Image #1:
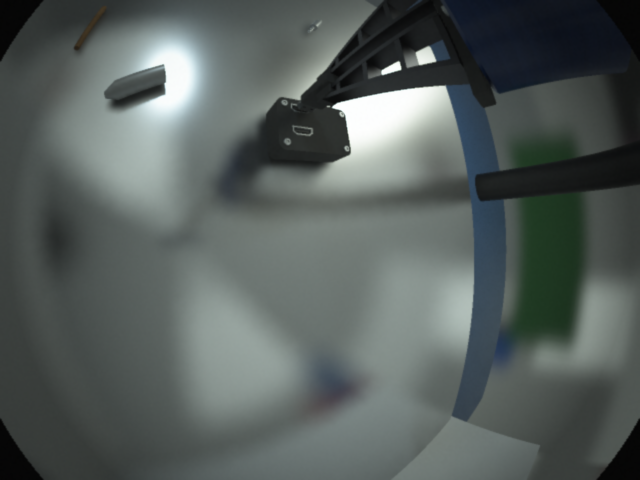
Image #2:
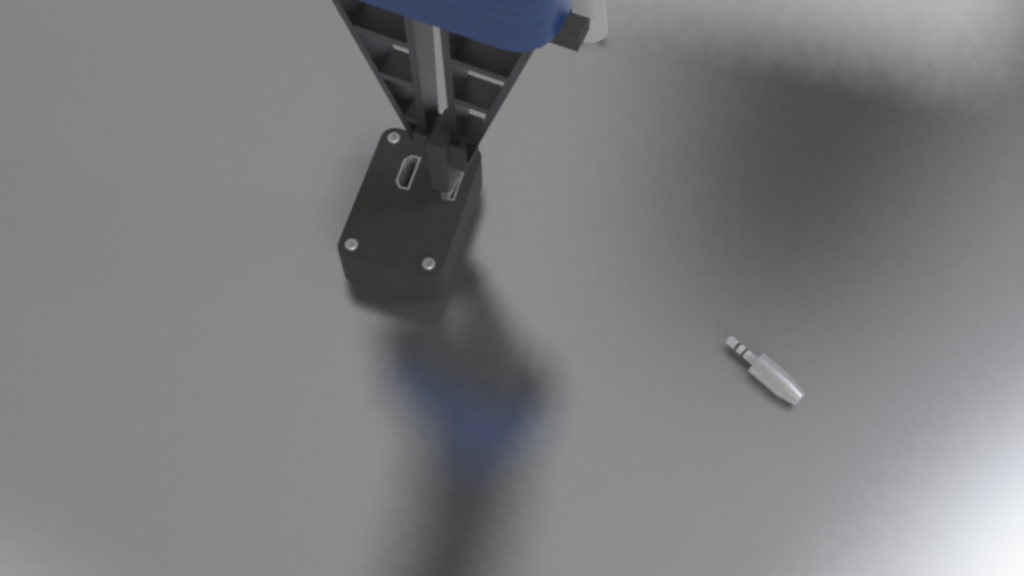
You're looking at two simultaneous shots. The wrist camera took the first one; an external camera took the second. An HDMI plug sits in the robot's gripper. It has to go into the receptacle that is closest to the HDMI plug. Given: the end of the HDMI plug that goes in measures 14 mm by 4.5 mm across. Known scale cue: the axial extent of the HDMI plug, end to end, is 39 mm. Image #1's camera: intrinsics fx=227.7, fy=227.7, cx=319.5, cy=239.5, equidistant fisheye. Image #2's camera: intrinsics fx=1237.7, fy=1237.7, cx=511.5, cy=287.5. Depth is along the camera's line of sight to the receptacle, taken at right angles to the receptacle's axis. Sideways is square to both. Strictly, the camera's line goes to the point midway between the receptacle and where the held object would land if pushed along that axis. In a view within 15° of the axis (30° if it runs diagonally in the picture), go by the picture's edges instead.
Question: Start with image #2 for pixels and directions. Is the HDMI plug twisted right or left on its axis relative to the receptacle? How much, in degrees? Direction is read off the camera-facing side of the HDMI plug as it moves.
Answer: left, 7°
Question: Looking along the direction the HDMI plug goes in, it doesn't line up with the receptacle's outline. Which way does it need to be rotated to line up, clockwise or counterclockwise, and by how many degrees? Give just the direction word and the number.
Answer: counterclockwise 7
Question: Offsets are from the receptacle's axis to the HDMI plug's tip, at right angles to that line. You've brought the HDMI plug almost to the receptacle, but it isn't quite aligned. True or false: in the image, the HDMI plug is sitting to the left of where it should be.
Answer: True
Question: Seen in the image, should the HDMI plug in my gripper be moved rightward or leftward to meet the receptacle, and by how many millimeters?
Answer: Rightward, 0.9 mm
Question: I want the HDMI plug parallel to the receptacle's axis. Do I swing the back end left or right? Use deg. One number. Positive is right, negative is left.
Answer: 0
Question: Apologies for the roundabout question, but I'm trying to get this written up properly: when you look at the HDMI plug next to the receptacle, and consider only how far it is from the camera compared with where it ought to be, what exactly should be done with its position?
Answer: Move it farther from the camera
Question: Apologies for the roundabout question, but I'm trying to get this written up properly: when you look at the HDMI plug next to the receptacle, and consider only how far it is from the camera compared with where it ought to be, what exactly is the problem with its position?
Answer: It's too close to the camera
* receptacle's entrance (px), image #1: [300, 108]
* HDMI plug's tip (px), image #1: [305, 108]
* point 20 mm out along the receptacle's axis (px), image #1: [315, 95]
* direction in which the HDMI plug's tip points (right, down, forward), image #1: [-0.55, 0.00, 0.83]
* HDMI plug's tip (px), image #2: [450, 185]
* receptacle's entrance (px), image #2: [452, 182]
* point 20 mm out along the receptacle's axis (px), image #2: [449, 154]
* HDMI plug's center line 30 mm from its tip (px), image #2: [446, 142]
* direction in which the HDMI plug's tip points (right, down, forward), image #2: [0.00, 0.47, 0.88]
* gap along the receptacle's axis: 1.7 mm
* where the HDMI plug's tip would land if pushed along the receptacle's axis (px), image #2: [450, 188]
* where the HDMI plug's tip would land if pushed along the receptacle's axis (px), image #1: [303, 109]
